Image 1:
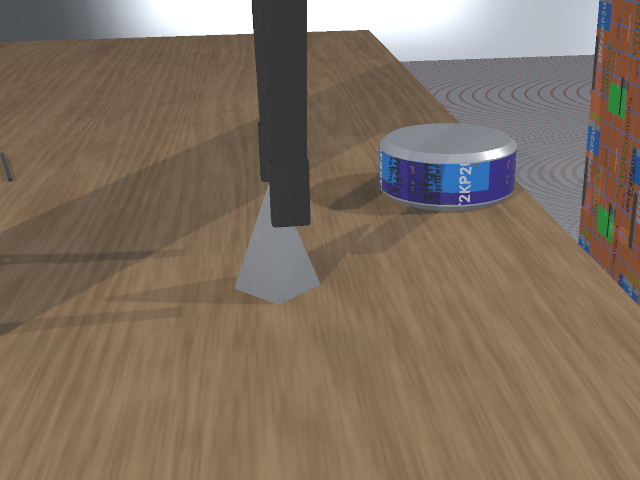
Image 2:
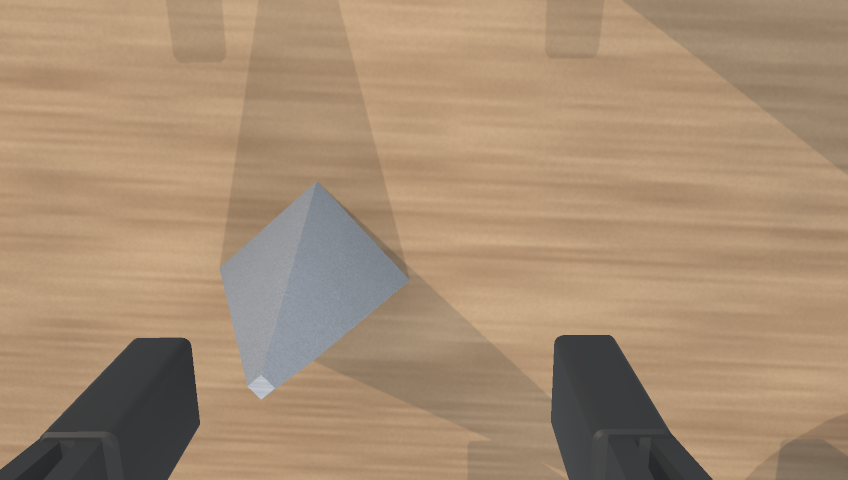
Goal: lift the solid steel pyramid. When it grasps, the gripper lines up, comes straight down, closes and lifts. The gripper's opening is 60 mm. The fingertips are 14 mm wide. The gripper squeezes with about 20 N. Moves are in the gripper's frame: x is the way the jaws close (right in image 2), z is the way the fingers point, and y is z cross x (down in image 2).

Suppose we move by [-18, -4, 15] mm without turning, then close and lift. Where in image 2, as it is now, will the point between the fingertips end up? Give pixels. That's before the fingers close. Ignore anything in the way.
[282, 323]

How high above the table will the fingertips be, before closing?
24 mm

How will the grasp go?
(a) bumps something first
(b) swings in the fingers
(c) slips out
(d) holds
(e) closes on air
d
